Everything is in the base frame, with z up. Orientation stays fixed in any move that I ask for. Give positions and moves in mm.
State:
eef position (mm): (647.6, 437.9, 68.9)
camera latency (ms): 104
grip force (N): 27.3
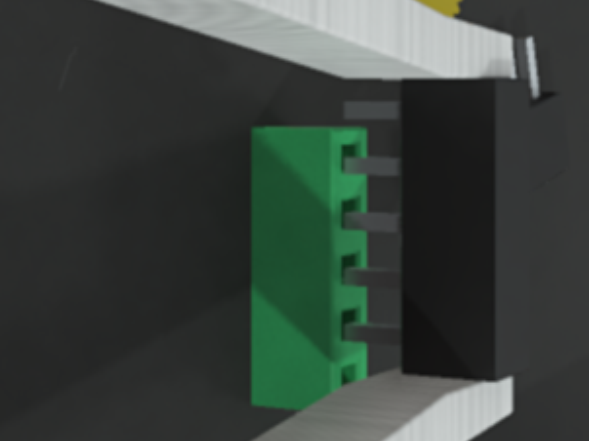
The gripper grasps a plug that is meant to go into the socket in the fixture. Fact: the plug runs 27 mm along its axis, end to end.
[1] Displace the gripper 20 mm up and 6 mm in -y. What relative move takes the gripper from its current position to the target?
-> (0.0, -6.0, 20.0)
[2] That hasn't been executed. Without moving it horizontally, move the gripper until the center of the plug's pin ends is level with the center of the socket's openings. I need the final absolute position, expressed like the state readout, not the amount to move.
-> (647.6, 437.9, 68.7)
